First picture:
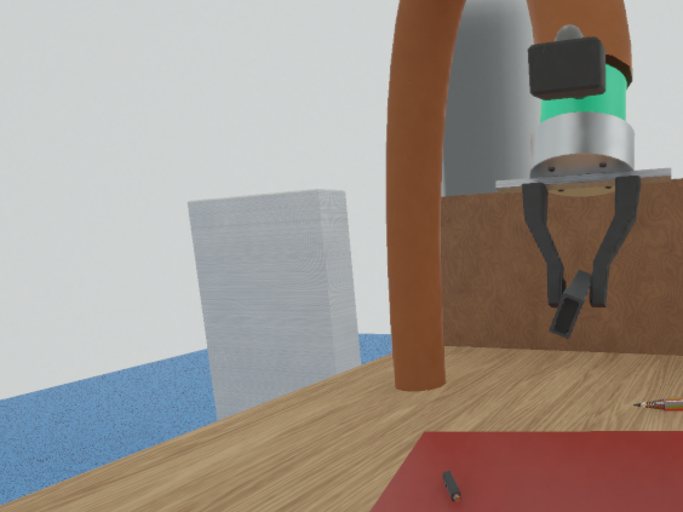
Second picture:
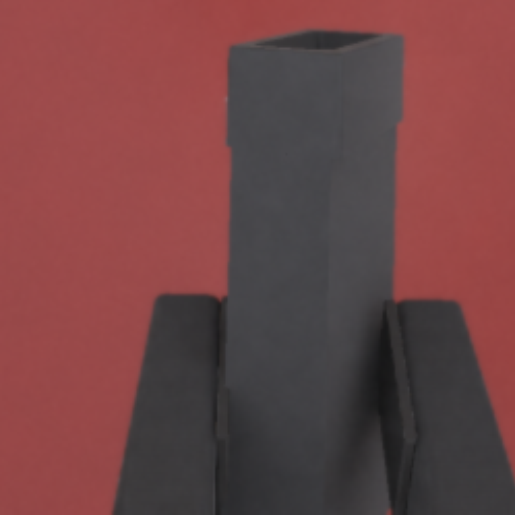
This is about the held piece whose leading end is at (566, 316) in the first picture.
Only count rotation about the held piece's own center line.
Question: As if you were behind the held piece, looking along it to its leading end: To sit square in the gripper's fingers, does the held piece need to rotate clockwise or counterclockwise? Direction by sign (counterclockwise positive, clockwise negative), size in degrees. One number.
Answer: -24

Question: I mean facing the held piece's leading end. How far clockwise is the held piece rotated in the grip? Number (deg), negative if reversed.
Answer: 24
